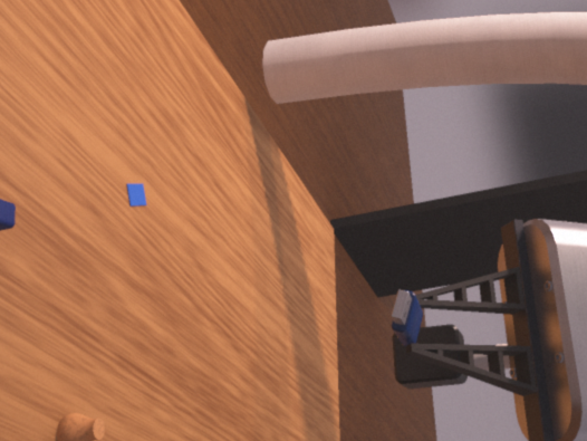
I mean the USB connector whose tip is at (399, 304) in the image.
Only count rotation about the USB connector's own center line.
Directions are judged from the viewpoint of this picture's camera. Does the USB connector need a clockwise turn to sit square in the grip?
No
